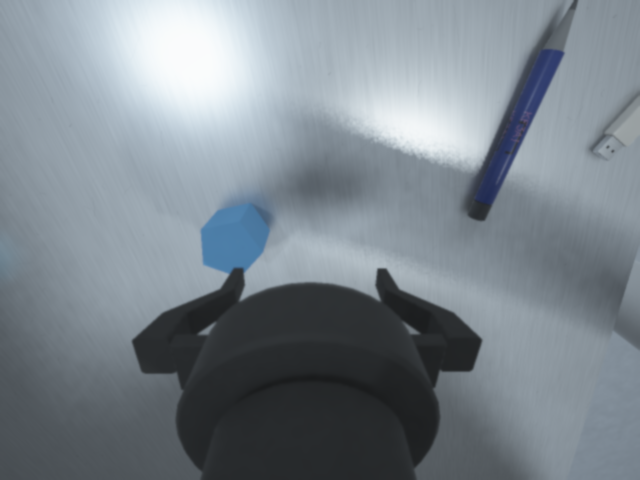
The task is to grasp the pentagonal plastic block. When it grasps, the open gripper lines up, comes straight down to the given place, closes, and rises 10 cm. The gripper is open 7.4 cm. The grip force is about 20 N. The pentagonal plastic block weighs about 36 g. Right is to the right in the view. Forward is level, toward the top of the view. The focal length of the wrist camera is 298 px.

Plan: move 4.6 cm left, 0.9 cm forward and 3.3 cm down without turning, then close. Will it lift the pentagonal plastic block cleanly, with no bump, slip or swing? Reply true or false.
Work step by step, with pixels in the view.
Open fingertips: (181, 238) and (296, 239)
Their height above the table: 3.1 cm
Way in: clear.
The fingers overlap it by 0.6 cm from their tips.
Width at the pads: 3.7 cm
Once gripped, the pads press on it about 20° from head-on.
Weight: about 36 g
Center of mass: (236, 238), 0.5 cm horizontally from the middle of where it's gripped
The pads can hold that.
Answer: true

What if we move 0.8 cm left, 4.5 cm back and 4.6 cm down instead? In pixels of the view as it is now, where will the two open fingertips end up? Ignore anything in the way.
(253, 294) and (349, 294)

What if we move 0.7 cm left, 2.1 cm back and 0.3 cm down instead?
(236, 303) and (360, 303)
